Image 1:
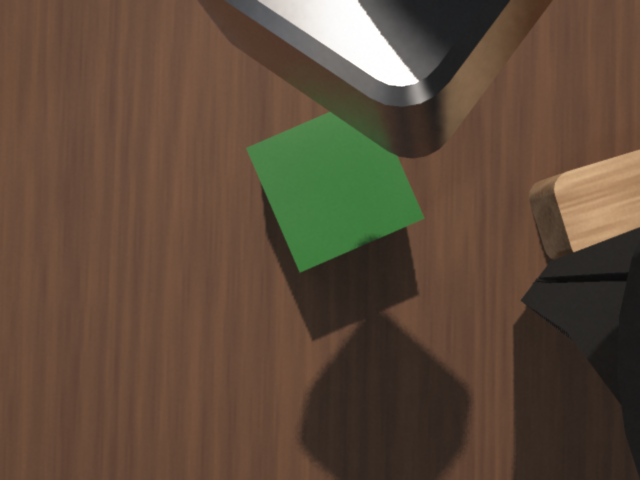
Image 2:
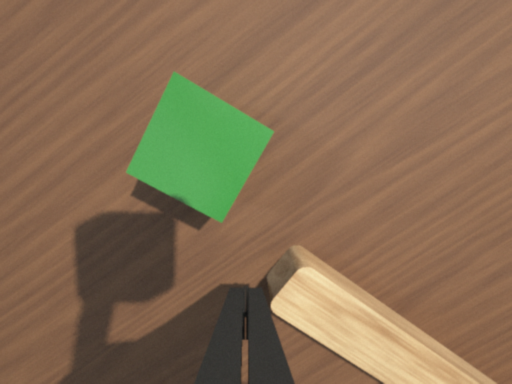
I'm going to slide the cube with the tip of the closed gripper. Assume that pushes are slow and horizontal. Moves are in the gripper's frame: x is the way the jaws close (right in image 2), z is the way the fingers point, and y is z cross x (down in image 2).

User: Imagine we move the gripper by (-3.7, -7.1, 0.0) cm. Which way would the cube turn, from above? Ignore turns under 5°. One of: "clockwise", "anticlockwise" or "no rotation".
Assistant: clockwise

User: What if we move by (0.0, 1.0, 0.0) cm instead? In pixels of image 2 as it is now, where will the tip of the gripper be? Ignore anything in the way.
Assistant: (245, 317)

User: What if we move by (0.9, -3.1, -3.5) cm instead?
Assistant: (274, 283)

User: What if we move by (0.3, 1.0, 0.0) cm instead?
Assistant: (251, 317)
